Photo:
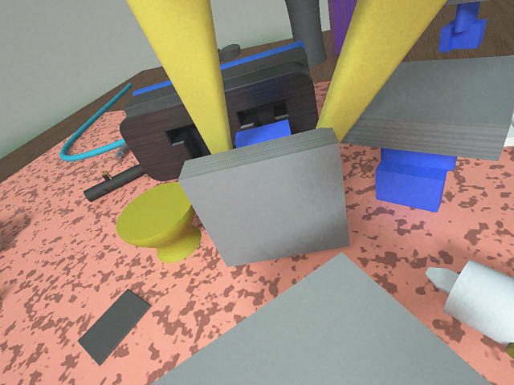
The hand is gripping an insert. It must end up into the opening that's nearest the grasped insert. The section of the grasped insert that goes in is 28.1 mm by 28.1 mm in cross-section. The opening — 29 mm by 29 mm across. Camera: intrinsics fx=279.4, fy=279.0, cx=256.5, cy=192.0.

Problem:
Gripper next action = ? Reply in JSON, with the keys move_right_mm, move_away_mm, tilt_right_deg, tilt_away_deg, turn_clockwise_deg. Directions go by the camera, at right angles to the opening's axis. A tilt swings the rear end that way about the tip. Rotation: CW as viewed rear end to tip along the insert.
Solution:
{"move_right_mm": -0.3, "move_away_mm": 0.0, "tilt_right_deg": 0, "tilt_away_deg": 0, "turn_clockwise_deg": 0}
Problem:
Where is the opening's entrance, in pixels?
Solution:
[266, 129]
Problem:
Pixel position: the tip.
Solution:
[268, 147]
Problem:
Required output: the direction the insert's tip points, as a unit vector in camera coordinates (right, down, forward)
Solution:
[0.00, -0.63, 0.77]
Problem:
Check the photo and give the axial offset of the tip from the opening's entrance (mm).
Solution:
22 mm
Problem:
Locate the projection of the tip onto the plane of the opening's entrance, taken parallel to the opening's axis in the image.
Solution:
[266, 129]
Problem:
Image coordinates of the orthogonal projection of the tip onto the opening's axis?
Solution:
[267, 147]
